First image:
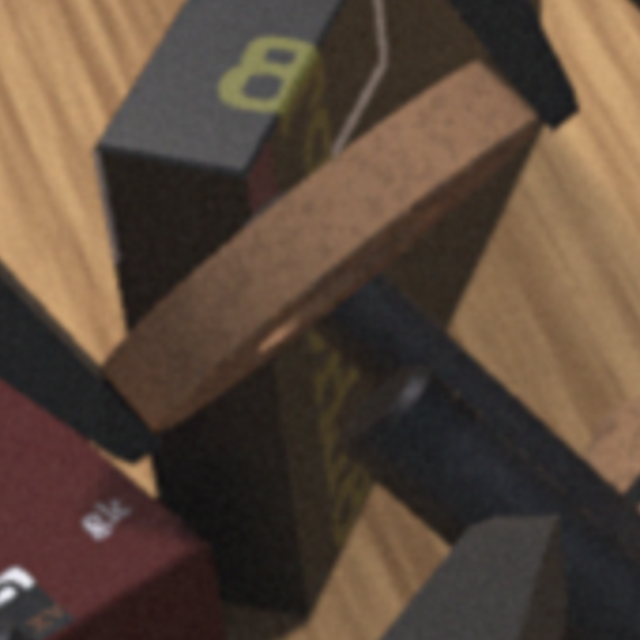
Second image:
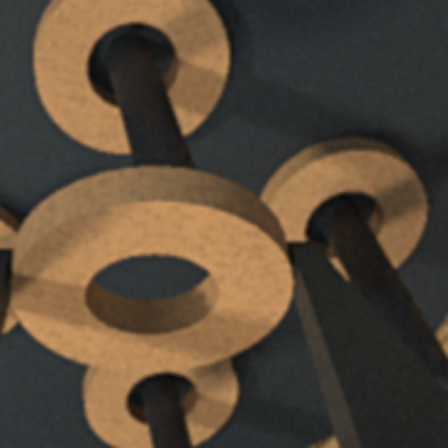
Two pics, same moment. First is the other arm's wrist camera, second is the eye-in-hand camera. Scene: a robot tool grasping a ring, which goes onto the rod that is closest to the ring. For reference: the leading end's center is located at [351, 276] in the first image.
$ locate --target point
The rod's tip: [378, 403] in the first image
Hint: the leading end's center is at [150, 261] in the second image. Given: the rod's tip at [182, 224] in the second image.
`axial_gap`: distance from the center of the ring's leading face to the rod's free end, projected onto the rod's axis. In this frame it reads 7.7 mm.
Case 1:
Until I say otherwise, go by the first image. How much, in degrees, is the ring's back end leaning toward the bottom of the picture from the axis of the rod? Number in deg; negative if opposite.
-8
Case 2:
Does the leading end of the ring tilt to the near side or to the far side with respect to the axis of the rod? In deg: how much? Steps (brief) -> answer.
If it were straight, the ring would be seen about 78° from end-on
It's seen about 93° from end-on
Its back end leans 93 - 78 = 15° to the far side, so its leading end points to the near side
Final answer: Near side, 15°
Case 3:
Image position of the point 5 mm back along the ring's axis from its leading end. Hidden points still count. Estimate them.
[305, 221]
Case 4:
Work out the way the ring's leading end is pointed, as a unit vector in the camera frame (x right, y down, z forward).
[0.63, 0.77, 0.13]
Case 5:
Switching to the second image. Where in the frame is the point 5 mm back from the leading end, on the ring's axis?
[151, 292]
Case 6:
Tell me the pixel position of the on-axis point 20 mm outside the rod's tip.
[210, 313]
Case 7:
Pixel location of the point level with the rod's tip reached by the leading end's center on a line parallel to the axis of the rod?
[142, 228]
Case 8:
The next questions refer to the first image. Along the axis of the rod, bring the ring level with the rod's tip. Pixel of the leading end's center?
[430, 348]
